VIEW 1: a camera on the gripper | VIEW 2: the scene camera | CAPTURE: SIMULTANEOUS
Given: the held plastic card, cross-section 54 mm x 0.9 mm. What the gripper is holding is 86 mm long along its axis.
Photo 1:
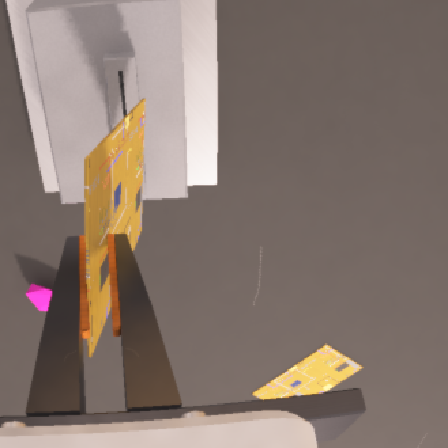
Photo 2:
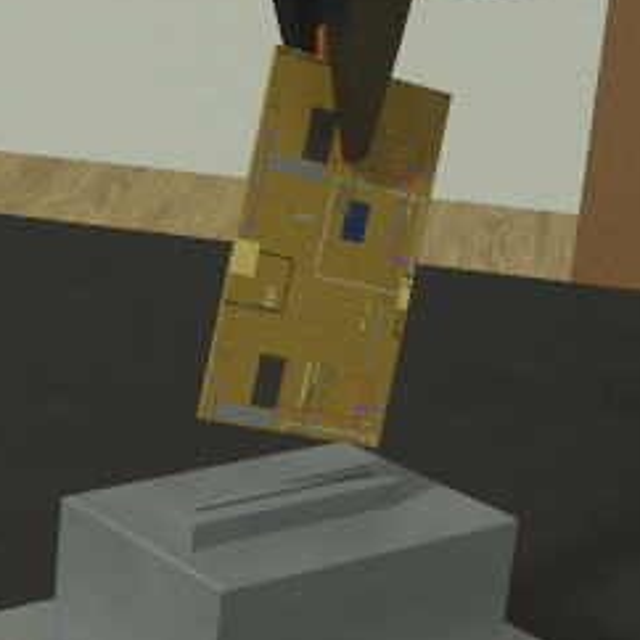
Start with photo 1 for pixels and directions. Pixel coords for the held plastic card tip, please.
(142, 166)
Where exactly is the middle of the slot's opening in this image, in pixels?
(126, 132)
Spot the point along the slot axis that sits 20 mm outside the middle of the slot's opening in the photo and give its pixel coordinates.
(124, 156)
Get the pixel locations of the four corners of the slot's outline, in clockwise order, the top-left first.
(118, 72), (122, 72), (133, 185), (130, 185)
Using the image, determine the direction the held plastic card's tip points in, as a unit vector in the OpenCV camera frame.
[0.20, -0.47, 0.86]
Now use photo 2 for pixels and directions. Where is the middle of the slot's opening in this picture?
(283, 492)
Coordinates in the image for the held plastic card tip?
(289, 433)
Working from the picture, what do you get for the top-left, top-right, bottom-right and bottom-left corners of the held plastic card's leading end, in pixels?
(201, 419), (370, 447), (373, 447), (204, 419)
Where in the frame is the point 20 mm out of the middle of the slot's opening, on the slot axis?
(291, 413)
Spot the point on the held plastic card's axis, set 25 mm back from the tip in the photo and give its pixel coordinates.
(311, 328)
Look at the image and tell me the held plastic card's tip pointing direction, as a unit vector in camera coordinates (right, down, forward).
[-0.20, 0.98, 0.02]
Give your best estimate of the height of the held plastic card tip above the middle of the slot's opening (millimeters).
17.9
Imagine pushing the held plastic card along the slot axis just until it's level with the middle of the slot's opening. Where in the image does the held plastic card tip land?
(282, 505)
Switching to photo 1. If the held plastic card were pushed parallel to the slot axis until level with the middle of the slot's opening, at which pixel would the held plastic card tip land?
(143, 144)
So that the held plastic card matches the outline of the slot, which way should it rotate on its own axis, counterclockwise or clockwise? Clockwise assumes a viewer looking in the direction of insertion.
counterclockwise
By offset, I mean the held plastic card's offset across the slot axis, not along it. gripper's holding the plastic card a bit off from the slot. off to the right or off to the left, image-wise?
to the right
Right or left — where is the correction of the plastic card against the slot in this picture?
Left
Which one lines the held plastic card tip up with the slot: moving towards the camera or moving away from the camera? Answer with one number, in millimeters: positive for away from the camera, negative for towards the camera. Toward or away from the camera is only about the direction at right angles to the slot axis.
-5.4
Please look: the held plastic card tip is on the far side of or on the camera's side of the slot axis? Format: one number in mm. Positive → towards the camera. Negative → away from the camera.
-5.4
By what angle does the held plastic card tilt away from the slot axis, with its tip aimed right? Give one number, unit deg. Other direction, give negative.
+9
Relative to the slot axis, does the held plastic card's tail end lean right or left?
left
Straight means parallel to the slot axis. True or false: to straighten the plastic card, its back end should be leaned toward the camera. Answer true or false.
false
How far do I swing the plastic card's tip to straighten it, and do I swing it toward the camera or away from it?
14°, toward the camera
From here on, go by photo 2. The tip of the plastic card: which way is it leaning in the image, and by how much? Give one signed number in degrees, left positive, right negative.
6°
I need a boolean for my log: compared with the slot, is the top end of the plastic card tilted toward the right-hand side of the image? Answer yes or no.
yes
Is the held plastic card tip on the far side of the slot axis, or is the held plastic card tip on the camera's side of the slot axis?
camera's side
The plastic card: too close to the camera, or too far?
Too close
